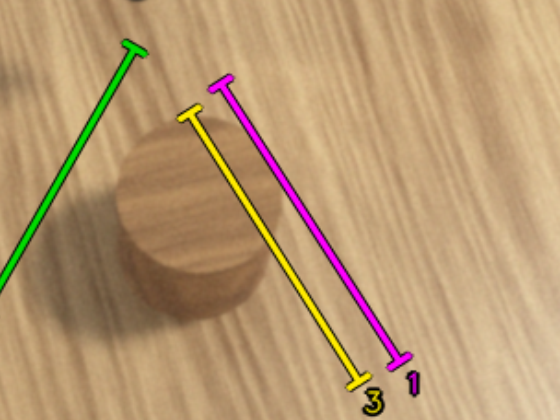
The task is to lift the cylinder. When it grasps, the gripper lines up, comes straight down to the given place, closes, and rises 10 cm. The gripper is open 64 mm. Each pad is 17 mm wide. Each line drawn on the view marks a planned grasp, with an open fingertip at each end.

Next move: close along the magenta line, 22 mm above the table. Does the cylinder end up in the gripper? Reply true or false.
false
